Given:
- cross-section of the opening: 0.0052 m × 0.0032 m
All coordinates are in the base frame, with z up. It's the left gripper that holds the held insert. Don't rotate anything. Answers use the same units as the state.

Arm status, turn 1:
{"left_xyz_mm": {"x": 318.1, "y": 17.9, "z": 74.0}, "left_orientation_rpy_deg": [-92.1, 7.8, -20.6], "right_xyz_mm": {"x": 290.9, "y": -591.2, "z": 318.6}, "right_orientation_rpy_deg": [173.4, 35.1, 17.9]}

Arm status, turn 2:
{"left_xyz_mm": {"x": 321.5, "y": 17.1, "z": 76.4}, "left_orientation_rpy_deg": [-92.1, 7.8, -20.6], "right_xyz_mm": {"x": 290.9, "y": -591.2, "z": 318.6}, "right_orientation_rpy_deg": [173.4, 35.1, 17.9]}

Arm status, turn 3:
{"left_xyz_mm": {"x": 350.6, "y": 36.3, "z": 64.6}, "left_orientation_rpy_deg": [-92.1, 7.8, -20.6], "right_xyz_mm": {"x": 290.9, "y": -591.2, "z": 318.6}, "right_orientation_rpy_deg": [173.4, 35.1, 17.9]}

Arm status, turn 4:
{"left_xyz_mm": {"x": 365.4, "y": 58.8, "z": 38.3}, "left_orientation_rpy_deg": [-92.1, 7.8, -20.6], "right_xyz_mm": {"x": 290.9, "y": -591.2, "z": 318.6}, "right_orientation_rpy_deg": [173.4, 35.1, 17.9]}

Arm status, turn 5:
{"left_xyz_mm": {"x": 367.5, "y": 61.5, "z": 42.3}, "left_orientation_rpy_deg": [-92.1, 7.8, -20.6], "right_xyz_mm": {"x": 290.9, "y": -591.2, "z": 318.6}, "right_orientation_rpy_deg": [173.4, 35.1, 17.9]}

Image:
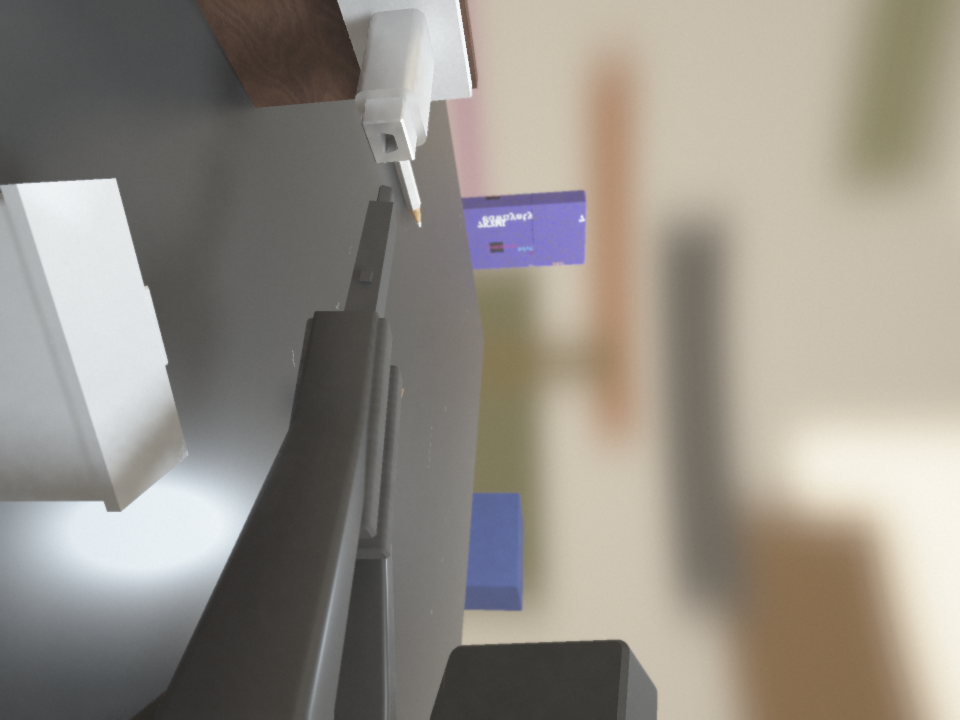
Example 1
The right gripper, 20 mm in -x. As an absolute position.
{"x": 270.9, "y": -591.2, "z": 318.6}
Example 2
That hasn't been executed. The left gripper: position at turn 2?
{"x": 321.5, "y": 17.1, "z": 76.4}
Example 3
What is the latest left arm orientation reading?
[-92.1, 7.8, -20.6]
